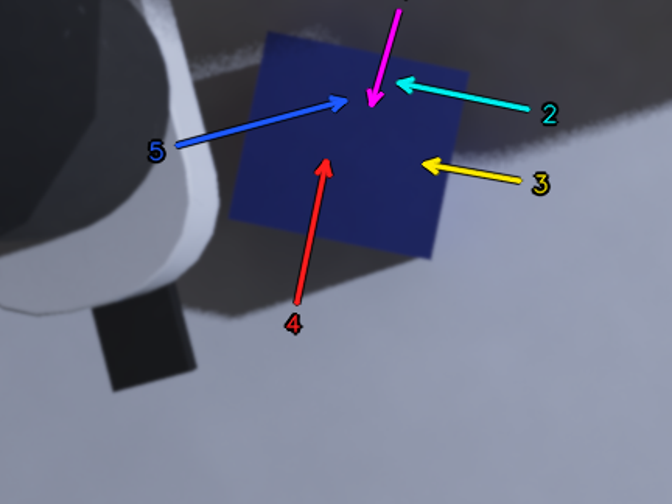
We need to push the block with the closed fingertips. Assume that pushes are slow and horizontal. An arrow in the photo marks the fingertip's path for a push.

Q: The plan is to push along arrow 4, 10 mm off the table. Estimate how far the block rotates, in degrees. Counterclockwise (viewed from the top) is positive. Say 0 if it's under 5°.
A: -19
